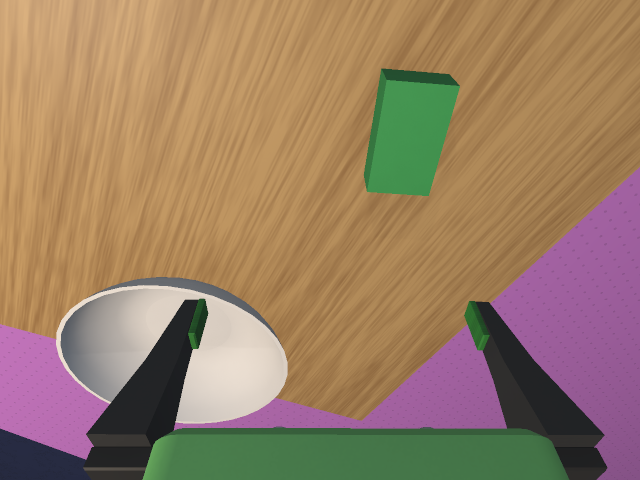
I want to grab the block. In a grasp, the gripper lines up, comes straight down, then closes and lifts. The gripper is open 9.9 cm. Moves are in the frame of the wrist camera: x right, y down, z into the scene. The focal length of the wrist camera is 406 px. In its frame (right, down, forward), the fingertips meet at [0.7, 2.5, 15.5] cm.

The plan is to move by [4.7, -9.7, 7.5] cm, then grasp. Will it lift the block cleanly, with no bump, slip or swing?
Yes

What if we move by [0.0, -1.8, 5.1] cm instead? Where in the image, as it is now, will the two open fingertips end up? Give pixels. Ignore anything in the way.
[235, 254] and [430, 256]

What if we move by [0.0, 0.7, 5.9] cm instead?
[238, 301] and [426, 303]
